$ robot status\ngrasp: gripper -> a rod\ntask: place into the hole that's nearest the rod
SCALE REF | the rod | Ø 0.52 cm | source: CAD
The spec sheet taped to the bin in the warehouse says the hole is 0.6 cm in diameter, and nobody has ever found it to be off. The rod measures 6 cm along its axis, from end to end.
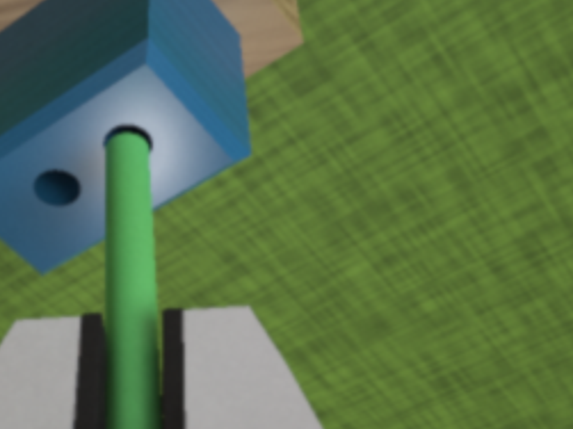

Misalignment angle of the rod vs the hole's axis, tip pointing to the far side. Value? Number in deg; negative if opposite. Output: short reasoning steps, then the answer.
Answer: If it were straight, the rod would be seen about 38° from end-on
It's seen about 38° from end-on
Its back end leans 38 - 38 = 0°
Answer: 0
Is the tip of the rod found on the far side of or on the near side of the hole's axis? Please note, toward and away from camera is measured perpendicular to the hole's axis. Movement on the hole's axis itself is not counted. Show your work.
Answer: Tip at (126, 149), hole at (128, 144)
Gap along the axis ≈ 2.5 mm
Pushed straight in, it lands at (127, 136)
Its miss has a component of 7.5 px to the near side
Scale that way ≈ 6.73 px/mm
Offset = 7.5 / 6.73 = 1.1 mm
Answer: near side
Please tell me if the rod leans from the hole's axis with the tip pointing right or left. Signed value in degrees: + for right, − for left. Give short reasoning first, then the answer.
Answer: Tip at (126, 149)
30 mm back along its center line: (131, 337)
If it were straight, that would be at (120, 338)
The difference has a component of 11.7 px right
At about 10.18 px/mm, that's 11.7 / 10.18 = 1.1 mm
Its back end leans asin(1.1 / 30) = 2° that way, so its tip points left
Answer: -2
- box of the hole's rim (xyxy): [103, 124, 152, 164]
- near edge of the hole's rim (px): (128, 124)
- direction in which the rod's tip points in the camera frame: [-0.05, -0.72, 0.69]
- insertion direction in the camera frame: [-0.01, -0.72, 0.69]
